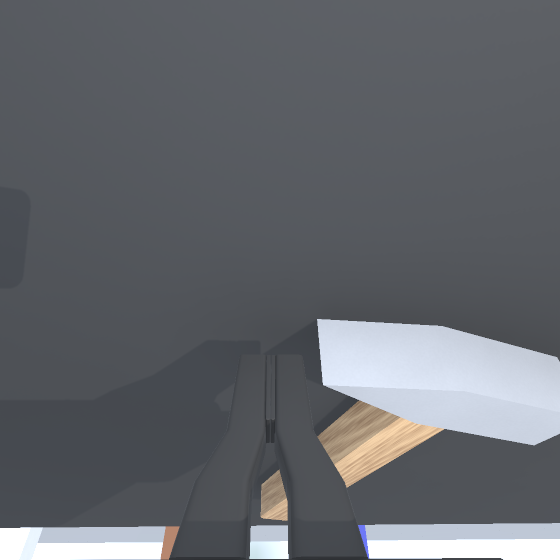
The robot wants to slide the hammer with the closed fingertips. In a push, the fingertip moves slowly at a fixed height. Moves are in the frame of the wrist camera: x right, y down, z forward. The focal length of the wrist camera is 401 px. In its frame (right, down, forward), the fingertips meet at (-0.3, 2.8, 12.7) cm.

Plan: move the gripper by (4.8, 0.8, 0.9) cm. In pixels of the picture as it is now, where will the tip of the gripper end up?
(413, 385)

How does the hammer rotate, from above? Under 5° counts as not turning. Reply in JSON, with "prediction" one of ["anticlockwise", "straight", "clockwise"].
{"prediction": "clockwise"}

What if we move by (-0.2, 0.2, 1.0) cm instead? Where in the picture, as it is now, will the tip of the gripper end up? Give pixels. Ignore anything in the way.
(266, 366)

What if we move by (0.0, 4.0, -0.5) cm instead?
(270, 504)
